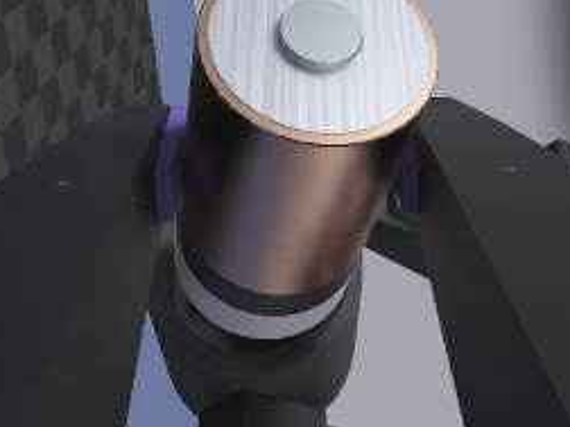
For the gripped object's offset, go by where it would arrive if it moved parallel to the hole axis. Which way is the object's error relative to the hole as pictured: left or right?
Right
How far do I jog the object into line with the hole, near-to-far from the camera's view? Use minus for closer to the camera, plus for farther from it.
+2.4 mm
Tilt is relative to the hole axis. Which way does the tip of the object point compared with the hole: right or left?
Left
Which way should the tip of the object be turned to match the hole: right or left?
Right
